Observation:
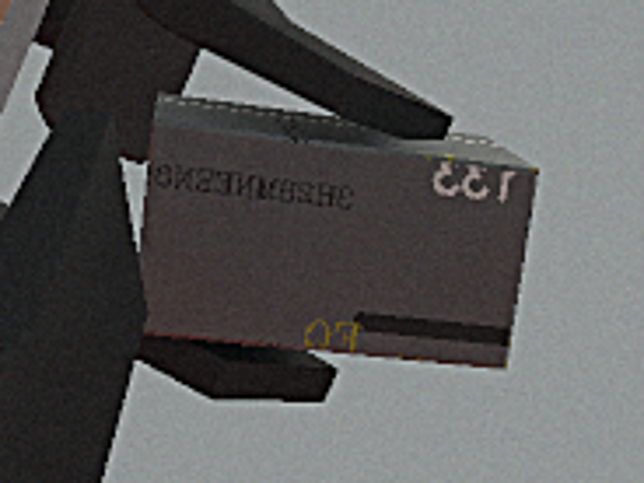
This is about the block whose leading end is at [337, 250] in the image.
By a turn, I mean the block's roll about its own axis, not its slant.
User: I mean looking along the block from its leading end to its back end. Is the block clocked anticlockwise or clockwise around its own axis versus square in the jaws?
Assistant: anticlockwise
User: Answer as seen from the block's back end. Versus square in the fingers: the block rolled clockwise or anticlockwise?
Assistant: clockwise
